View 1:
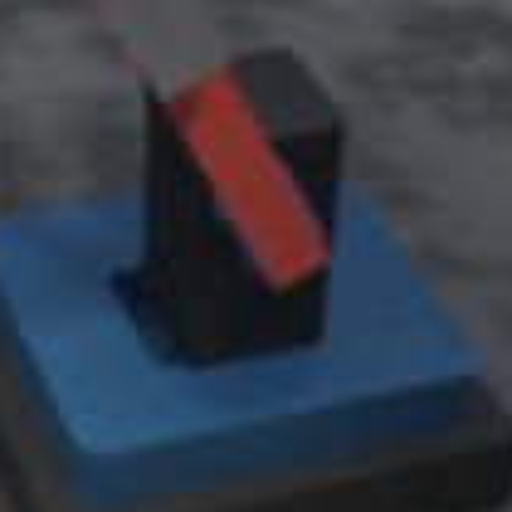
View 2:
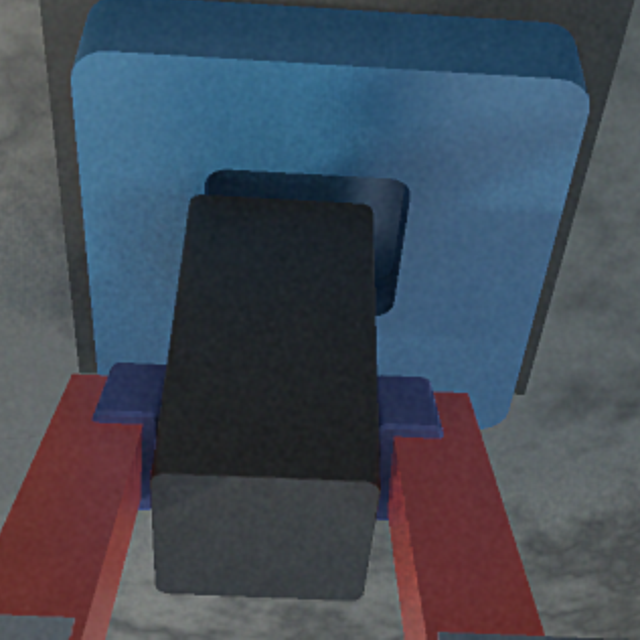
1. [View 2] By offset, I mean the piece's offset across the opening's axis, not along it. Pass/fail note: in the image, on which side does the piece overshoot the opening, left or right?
Left
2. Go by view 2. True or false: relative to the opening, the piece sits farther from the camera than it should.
True
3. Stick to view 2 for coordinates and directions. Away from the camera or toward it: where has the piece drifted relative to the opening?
Away from it
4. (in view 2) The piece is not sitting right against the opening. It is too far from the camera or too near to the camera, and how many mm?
Too far from the camera, by 3 mm.
